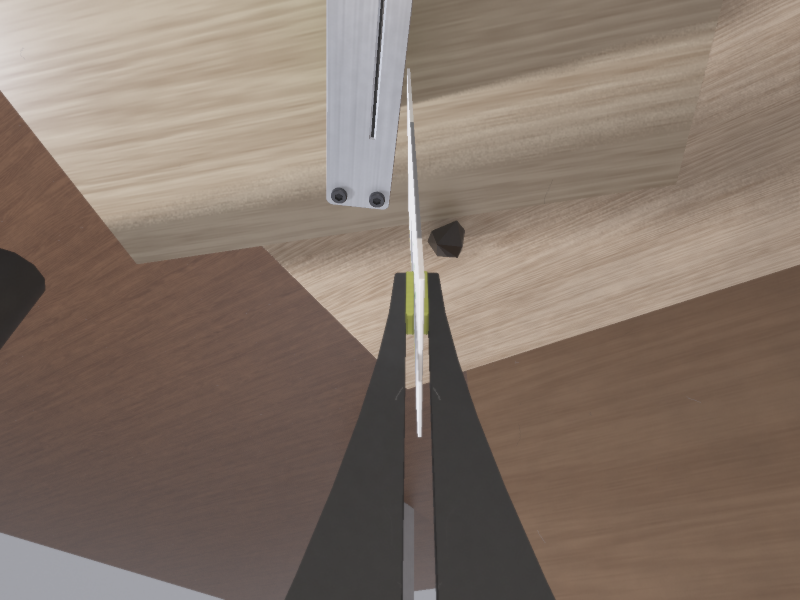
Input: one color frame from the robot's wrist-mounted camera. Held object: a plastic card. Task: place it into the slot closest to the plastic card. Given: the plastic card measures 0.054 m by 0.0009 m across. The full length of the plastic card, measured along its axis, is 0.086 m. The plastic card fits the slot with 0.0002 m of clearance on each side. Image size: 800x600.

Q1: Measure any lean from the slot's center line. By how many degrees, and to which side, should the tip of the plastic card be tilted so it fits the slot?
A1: 2° to the right

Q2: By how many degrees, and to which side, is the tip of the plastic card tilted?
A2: 2° to the left

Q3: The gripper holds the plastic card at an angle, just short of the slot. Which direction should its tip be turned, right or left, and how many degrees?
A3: Right, 2 degrees

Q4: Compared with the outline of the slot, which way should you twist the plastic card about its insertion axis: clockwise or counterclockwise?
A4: Twist it clockwise.

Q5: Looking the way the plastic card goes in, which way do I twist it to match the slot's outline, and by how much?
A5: Clockwise, 8°

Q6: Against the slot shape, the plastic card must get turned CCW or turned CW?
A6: CW

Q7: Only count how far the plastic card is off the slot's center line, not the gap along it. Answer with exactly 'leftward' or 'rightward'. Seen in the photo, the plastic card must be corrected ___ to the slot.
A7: leftward

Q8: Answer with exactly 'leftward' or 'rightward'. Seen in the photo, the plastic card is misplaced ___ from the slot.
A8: rightward

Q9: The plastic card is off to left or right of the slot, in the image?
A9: Right

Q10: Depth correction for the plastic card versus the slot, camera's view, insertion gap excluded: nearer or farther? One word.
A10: nearer

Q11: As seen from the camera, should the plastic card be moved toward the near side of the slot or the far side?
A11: near

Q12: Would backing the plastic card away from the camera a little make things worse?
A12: Yes
